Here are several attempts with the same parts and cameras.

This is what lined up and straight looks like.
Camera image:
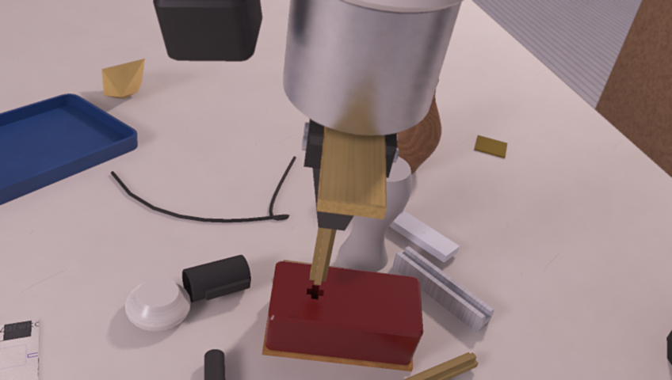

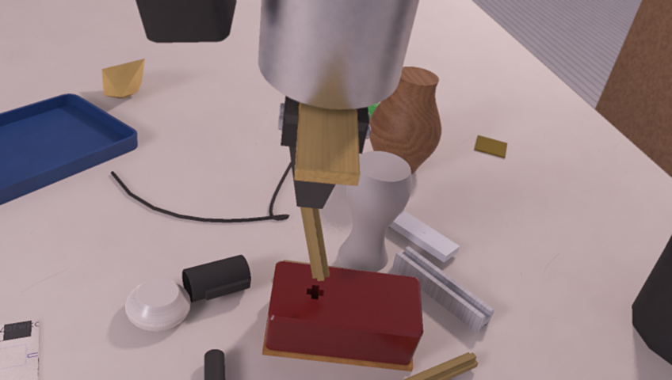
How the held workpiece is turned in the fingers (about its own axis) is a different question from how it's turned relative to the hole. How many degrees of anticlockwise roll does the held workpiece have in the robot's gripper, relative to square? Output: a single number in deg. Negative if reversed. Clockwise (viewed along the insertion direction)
2

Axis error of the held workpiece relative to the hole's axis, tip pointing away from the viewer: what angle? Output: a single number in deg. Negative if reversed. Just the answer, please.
-13

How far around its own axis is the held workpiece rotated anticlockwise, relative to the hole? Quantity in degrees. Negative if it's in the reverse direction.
3

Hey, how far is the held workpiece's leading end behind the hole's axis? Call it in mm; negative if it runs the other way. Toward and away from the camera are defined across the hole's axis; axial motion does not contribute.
1.1

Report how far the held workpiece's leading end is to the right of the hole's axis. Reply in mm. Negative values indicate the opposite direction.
1.5

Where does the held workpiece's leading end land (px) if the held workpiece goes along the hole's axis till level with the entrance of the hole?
(318, 291)

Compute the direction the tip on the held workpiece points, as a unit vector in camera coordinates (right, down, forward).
[0.12, 0.87, 0.49]

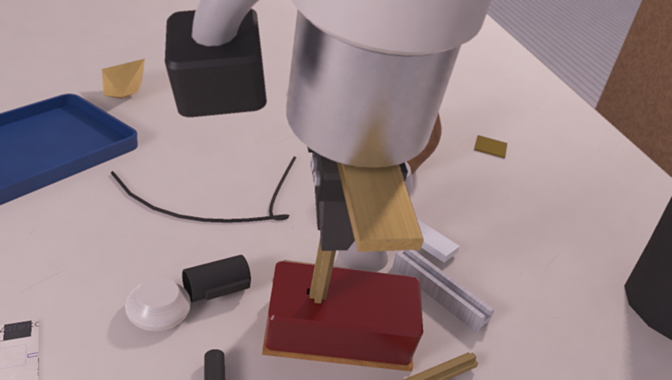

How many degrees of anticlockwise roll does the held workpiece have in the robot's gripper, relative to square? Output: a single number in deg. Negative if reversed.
-9

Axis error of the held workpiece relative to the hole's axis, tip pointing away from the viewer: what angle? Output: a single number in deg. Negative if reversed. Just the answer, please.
0

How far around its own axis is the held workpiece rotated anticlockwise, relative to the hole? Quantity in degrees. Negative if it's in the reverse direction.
3

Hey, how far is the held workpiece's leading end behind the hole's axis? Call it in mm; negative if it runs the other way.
-3.4

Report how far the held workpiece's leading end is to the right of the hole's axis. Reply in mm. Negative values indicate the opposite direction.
1.8

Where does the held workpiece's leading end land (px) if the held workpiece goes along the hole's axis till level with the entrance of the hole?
(317, 297)

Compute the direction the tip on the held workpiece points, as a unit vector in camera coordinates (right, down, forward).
[-0.14, 0.71, 0.69]

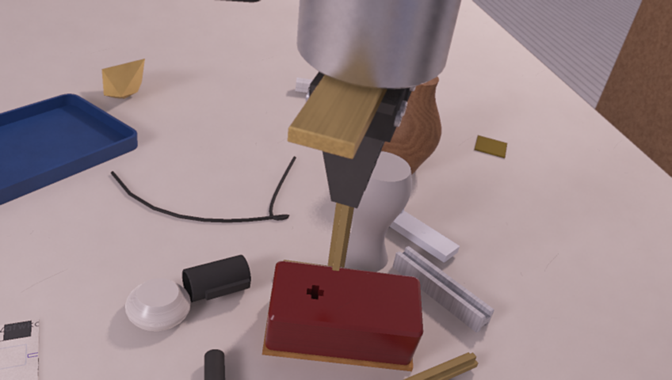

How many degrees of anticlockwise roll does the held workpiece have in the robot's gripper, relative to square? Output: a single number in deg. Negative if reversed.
14

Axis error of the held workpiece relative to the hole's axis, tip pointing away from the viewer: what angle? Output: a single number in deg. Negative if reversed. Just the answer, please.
-4

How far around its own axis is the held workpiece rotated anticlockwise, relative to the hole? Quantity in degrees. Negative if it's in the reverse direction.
-2

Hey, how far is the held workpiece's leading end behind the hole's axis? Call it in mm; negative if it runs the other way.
1.5

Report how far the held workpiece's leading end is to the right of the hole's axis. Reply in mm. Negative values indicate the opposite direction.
7.8

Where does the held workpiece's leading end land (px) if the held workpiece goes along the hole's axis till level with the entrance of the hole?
(329, 292)

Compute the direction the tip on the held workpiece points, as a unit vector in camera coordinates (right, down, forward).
[-0.10, 0.76, 0.64]

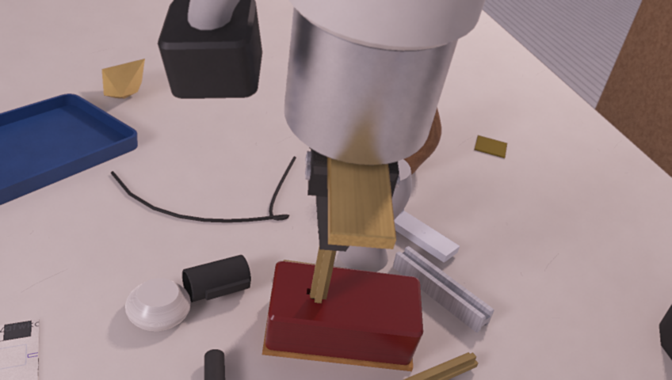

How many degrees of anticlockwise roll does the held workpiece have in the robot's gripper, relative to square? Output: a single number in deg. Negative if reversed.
-3

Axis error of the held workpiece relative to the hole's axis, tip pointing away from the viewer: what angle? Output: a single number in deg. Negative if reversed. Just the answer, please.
0

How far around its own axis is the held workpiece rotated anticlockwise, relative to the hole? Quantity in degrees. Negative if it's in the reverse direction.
1

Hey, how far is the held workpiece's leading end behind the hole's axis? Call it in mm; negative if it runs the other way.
-3.5

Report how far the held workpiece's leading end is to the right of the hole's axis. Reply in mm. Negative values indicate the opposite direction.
2.0

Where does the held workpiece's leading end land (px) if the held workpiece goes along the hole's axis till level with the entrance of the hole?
(317, 298)

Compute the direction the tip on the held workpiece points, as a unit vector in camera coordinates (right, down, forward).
[-0.14, 0.71, 0.69]

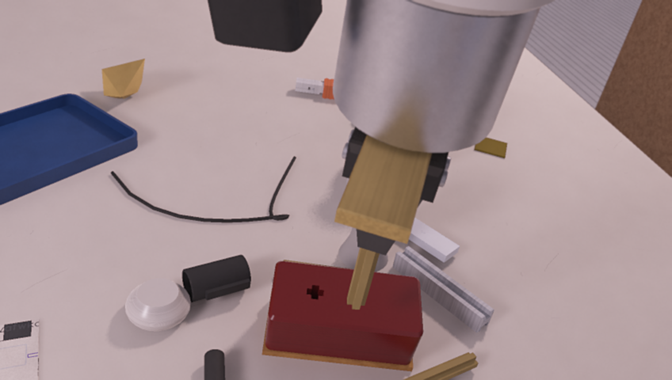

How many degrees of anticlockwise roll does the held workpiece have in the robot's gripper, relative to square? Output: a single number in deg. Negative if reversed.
16

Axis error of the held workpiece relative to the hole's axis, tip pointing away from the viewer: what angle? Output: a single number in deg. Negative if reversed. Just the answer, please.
-1

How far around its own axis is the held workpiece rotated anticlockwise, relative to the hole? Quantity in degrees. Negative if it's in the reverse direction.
2

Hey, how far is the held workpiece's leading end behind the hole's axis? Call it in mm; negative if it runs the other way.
-17.7

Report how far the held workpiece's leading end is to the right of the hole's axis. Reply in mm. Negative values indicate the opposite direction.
21.1

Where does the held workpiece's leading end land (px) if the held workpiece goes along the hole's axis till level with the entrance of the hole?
(348, 329)

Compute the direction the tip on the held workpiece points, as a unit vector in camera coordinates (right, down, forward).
[-0.14, 0.72, 0.68]

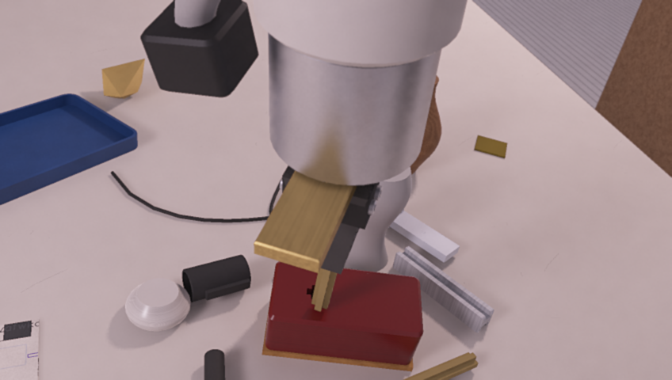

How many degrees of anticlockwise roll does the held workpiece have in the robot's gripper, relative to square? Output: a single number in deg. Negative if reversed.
0

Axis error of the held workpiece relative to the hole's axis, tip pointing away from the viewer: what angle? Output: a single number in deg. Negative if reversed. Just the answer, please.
6

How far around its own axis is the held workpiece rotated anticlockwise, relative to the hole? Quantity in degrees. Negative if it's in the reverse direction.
-16

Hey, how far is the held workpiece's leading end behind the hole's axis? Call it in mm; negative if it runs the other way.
-8.4

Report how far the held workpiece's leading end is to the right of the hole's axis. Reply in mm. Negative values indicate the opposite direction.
3.7

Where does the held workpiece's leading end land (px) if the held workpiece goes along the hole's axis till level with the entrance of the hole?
(319, 306)

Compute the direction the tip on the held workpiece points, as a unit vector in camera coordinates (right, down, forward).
[-0.14, 0.63, 0.77]

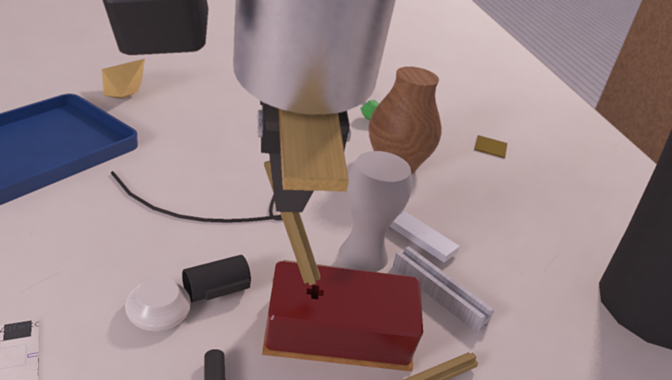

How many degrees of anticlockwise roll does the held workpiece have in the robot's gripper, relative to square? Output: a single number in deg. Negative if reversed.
3

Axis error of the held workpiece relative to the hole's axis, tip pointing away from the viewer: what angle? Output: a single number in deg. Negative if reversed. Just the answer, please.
-14

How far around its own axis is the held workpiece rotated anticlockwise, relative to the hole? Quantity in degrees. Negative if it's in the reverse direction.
8

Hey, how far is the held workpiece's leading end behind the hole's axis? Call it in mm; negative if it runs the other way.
-2.7

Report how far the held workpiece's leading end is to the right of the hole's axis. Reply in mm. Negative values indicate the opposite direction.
-2.6

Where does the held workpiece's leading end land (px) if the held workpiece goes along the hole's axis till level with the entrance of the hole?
(309, 295)

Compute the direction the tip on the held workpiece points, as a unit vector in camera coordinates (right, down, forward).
[0.24, 0.85, 0.46]
